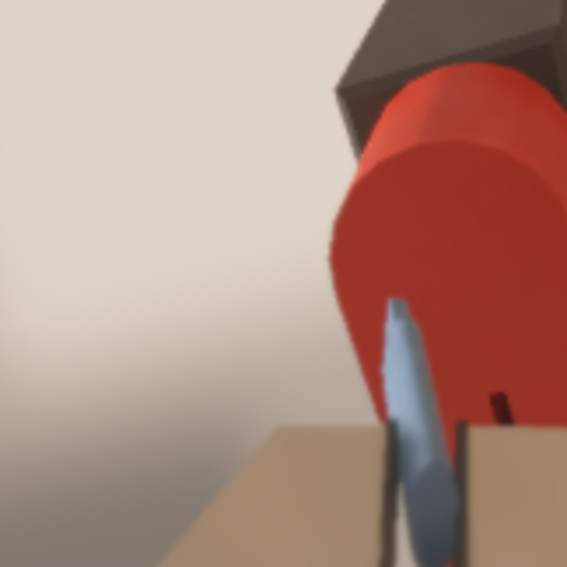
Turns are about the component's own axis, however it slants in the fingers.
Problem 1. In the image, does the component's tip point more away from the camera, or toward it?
away
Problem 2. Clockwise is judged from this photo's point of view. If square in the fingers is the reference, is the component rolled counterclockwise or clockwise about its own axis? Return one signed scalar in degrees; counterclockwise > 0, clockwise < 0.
-1
